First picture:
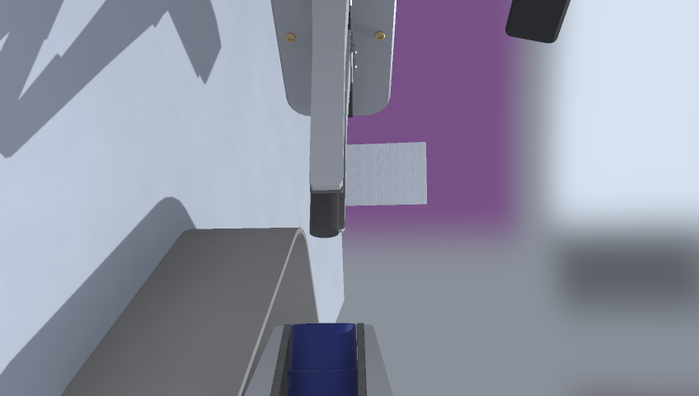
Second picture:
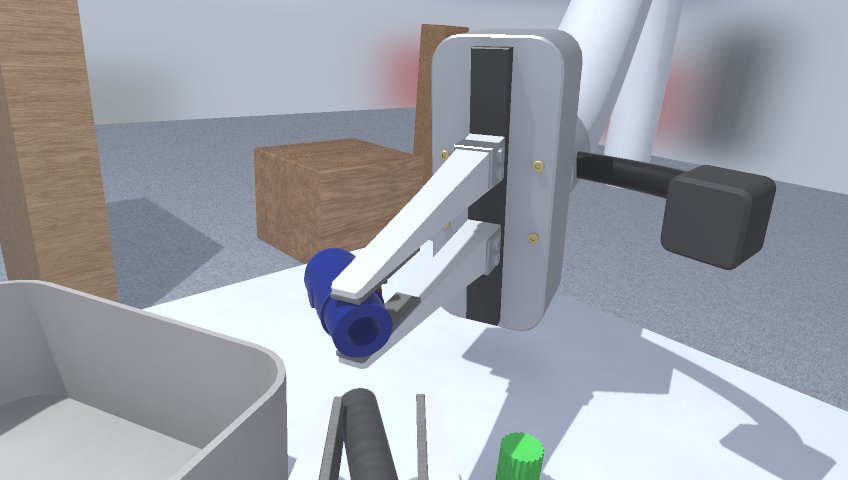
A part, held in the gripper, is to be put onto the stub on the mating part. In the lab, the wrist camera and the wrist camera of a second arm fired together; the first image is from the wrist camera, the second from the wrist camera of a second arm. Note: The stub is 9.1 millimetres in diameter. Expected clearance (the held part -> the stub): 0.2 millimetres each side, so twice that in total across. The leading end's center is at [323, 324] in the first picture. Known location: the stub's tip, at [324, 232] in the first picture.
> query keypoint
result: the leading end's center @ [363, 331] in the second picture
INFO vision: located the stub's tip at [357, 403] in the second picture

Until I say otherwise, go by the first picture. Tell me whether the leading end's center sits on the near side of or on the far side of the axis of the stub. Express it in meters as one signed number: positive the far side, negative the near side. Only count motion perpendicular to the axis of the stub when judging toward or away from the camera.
-0.006
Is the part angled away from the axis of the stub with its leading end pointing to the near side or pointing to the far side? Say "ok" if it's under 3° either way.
Near side
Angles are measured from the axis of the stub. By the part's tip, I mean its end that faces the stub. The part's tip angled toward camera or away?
toward
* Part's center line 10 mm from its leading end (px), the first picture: [323, 364]
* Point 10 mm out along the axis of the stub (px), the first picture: [323, 264]
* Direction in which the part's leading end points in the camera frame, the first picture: [-0.02, -0.95, 0.30]
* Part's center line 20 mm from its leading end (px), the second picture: [345, 298]
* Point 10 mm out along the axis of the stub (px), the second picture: [351, 377]
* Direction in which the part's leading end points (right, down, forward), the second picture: [0.37, 0.38, -0.84]
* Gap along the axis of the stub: 0.028 m
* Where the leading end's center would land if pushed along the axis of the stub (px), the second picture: [382, 397]
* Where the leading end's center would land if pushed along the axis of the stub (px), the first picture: [324, 225]
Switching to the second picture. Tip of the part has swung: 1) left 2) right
2
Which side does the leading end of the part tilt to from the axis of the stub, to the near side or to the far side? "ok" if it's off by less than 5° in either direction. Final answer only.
ok
